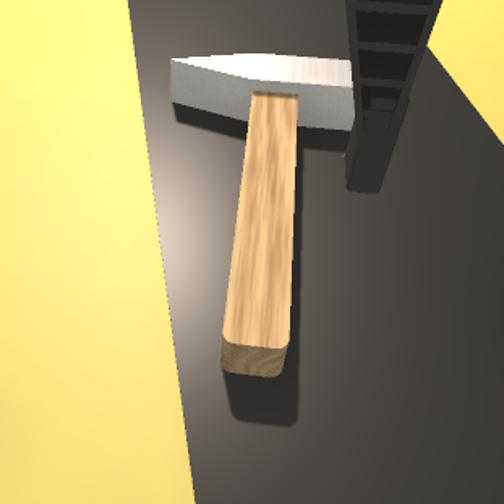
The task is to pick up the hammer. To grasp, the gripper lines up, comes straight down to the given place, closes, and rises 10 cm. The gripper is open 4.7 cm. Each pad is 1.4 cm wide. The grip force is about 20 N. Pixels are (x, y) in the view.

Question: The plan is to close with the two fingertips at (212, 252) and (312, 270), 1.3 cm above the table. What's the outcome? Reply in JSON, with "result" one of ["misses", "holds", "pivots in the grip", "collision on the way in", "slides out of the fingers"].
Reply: {"result": "pivots in the grip"}
